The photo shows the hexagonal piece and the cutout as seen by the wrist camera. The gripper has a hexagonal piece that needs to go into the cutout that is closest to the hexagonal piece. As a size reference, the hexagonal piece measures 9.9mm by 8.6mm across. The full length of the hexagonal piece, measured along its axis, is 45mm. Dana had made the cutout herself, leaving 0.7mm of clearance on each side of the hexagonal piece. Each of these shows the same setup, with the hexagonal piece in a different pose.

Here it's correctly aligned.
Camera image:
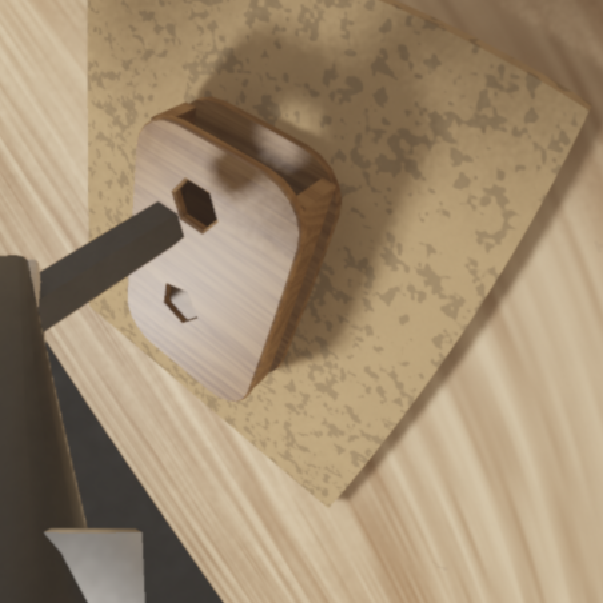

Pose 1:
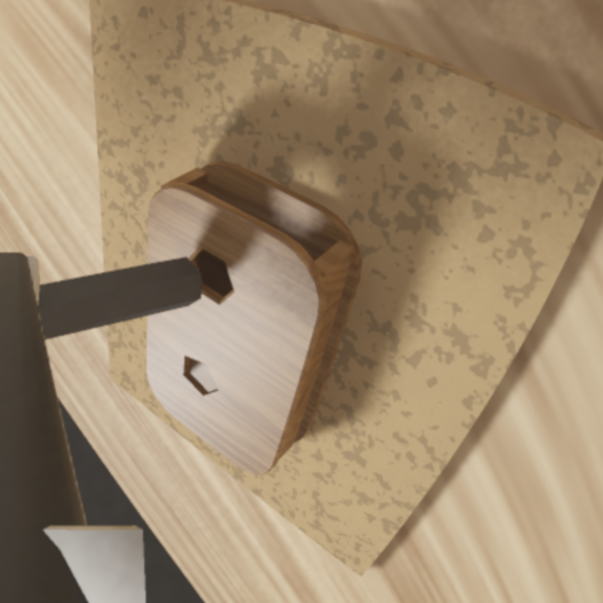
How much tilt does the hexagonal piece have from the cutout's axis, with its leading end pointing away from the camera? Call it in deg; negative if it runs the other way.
0
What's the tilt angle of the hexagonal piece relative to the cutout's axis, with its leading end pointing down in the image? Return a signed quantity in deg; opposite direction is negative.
+18
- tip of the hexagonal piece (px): (189, 281)
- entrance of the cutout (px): (209, 276)
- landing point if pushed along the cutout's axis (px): (202, 272)
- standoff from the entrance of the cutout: 4.0 mm

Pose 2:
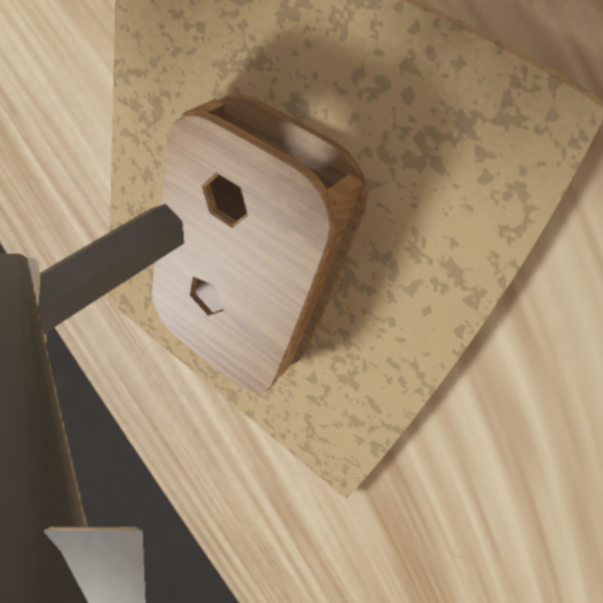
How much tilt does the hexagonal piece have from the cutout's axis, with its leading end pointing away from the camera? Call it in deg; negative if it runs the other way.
-1
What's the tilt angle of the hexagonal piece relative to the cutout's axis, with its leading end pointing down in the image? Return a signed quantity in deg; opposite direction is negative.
+1
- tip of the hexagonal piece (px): (169, 224)
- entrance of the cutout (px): (224, 200)
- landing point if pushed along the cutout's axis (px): (217, 194)
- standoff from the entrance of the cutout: 14.7 mm

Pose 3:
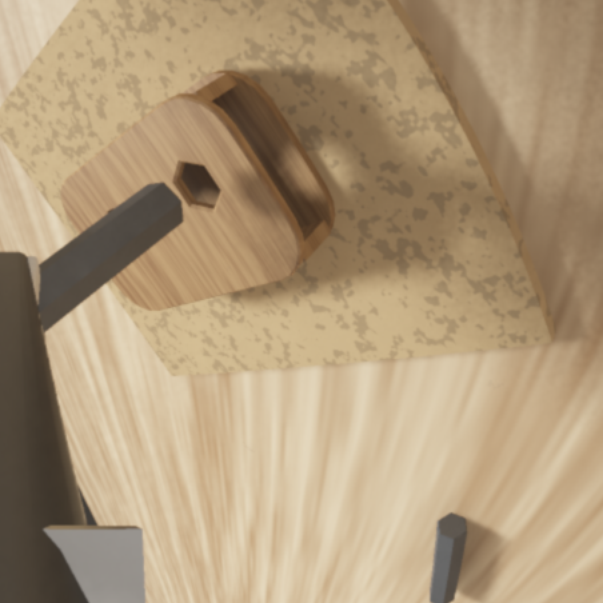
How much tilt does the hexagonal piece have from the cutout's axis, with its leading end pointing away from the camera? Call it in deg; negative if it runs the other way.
-6
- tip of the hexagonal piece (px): (167, 201)
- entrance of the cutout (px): (196, 186)
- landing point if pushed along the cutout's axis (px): (195, 179)
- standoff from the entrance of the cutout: 8.9 mm

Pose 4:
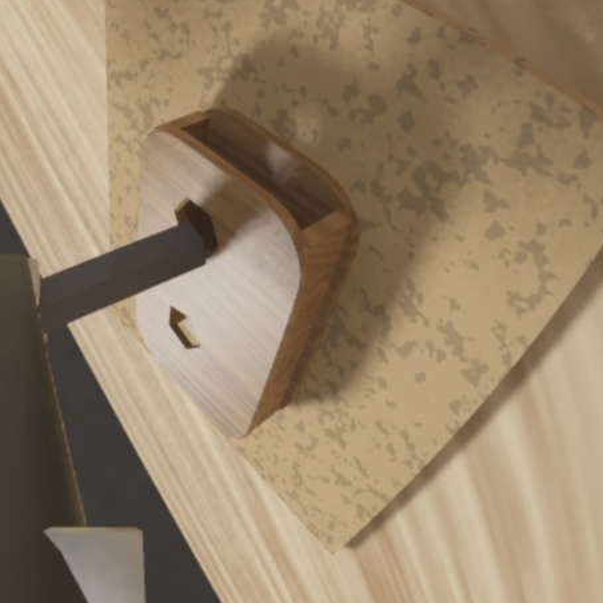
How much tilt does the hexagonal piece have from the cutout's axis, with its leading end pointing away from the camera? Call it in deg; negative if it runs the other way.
-4
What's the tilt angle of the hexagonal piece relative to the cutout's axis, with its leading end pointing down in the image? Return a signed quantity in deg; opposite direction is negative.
+5
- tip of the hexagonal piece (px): (193, 244)
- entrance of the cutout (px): (195, 229)
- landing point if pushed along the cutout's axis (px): (196, 242)
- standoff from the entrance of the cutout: 0.6 mm

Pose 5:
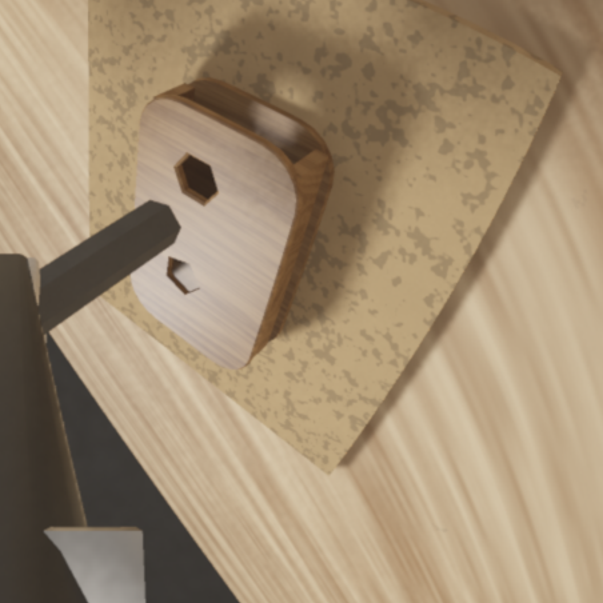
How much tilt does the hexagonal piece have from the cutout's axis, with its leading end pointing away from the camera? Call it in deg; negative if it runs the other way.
0
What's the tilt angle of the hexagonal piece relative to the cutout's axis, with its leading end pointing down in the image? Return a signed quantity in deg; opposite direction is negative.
0
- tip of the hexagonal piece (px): (163, 220)
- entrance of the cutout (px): (195, 179)
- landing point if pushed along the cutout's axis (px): (212, 188)
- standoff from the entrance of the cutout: 15.4 mm
